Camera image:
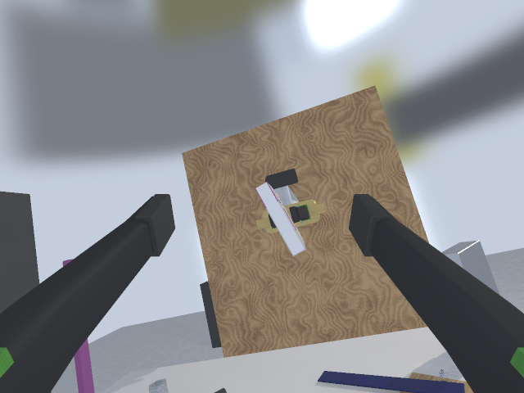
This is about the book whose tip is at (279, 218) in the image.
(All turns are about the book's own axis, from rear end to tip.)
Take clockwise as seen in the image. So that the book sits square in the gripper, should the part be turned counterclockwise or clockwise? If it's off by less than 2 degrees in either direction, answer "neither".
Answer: Clockwise
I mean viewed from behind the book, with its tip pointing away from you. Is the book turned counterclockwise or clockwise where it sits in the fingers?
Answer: Clockwise
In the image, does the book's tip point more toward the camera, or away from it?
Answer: Toward
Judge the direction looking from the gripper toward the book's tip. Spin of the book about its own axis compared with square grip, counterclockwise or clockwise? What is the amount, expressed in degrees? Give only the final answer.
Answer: Clockwise, 15.1 degrees
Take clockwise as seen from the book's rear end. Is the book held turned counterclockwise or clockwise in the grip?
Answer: Clockwise
